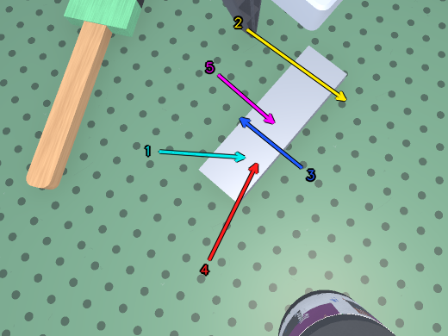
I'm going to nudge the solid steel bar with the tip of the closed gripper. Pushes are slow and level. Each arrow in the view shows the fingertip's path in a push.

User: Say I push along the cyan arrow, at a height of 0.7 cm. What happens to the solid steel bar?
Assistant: It slides, and turns counterclockwise by about 20° (seen from above).

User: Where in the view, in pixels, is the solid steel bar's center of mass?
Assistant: (274, 122)

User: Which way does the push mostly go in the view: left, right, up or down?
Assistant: right

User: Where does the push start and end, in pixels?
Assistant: From (160, 151) to (243, 157)
